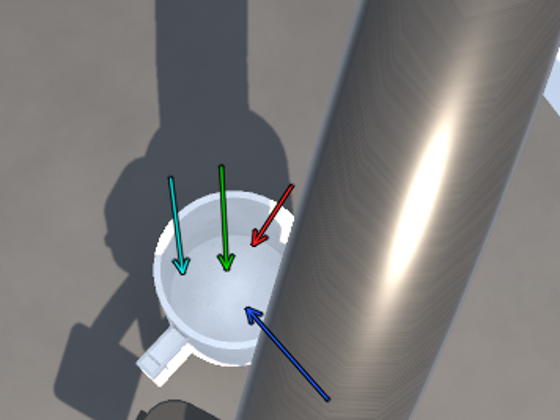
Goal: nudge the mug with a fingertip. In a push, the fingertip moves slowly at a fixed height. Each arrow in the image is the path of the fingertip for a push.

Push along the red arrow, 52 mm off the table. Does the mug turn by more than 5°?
No
